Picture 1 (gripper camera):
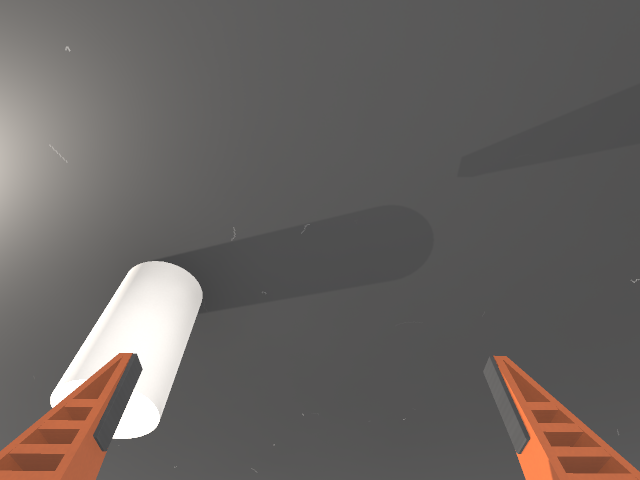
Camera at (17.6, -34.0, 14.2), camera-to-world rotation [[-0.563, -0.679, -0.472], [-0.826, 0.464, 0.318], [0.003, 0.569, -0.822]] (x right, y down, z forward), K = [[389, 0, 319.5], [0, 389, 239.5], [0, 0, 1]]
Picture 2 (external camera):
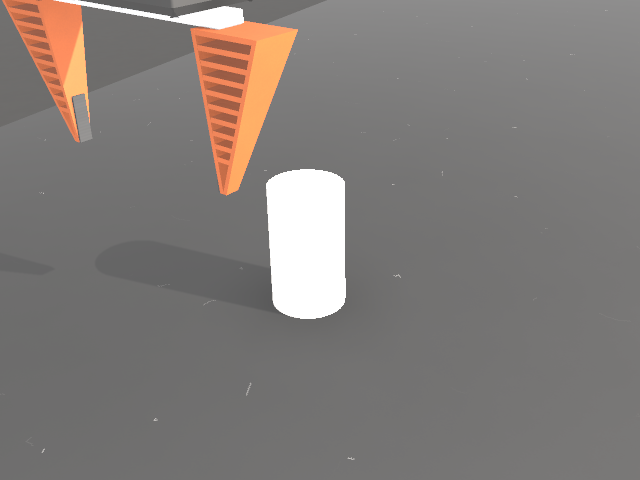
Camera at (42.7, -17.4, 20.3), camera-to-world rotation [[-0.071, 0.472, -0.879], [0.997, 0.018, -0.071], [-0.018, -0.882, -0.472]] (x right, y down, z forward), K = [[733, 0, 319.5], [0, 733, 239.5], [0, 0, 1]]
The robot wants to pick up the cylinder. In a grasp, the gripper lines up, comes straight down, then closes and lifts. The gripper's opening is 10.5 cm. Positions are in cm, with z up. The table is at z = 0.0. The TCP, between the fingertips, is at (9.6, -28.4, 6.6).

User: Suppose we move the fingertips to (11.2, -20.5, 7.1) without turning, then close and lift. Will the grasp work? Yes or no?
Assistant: No

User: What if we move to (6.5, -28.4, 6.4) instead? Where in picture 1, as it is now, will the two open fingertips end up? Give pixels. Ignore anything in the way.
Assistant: (213, 403) and (515, 405)

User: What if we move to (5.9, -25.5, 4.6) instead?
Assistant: (180, 393) and (432, 394)

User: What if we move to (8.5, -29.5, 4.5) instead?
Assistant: (209, 315) and (505, 318)

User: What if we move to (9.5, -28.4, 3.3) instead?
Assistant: (176, 288) and (455, 291)

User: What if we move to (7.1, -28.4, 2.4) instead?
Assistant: (225, 309) and (471, 312)

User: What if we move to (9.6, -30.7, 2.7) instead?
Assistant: (223, 250) and (508, 253)
